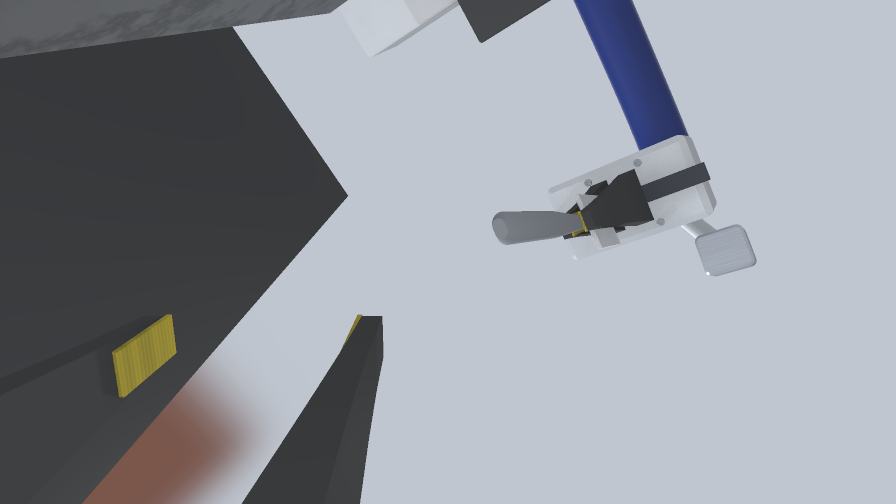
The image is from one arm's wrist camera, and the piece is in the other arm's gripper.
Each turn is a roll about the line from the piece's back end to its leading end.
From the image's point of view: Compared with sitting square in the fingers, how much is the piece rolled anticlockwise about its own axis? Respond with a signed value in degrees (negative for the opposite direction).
5
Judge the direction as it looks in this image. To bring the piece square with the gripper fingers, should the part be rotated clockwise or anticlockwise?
Clockwise
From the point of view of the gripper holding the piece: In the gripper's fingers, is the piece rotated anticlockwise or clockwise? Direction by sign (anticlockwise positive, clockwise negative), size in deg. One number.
-5
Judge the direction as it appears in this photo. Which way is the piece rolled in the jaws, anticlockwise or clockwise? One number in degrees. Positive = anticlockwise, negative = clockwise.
5
